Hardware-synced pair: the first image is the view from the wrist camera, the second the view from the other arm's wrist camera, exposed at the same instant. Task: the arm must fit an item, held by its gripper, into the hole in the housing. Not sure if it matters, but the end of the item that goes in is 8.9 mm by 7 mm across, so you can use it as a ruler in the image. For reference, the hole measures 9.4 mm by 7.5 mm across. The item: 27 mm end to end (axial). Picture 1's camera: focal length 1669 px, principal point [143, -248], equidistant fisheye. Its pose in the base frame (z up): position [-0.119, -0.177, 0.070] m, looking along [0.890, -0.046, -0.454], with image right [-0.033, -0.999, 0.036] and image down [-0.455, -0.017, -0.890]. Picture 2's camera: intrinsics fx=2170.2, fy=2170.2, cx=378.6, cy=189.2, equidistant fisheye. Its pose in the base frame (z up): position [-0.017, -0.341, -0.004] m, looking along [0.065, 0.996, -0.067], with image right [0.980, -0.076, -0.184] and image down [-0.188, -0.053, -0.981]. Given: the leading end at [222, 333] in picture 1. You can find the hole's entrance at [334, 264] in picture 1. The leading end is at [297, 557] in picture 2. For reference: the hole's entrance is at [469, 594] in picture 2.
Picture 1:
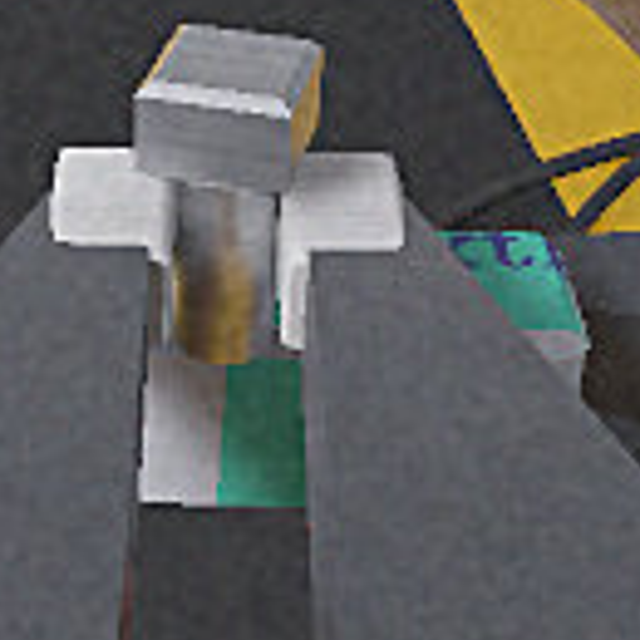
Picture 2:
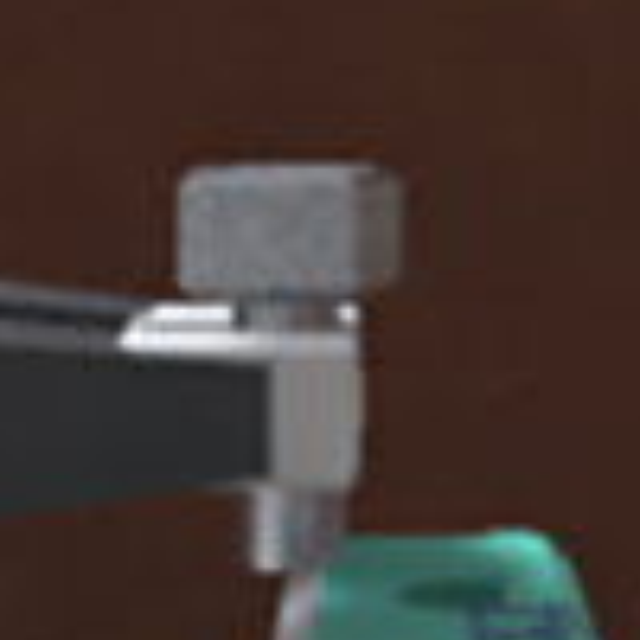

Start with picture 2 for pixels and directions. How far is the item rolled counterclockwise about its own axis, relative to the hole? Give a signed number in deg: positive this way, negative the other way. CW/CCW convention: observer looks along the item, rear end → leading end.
-14

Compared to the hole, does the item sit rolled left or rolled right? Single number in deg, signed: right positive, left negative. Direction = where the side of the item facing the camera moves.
-14

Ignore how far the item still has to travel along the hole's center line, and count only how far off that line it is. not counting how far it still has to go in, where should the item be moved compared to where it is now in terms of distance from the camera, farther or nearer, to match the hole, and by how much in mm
nearer, 11 mm

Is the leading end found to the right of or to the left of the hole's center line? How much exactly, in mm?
left, 12 mm

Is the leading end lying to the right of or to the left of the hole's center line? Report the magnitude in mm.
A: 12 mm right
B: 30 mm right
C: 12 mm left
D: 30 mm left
C

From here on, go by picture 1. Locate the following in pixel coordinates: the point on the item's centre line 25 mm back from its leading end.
[231, 86]

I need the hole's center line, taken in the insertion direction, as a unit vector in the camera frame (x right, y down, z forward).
[-0.03, 0.96, 0.29]

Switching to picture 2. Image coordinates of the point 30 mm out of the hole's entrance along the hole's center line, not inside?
[466, 138]

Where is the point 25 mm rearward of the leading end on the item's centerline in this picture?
[292, 204]

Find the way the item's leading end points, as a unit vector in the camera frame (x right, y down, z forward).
[0.01, 1.00, 0.03]

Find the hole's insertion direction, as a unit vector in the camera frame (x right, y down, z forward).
[0.01, 1.00, 0.05]

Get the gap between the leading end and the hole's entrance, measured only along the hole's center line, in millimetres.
0 mm

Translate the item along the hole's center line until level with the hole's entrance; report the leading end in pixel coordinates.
[297, 560]

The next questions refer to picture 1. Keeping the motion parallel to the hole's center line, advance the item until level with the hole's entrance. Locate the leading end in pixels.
[221, 335]

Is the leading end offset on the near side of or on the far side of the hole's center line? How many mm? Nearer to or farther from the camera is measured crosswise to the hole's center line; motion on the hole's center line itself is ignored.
near side, 13 mm

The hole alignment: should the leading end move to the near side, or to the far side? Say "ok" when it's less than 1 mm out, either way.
far side
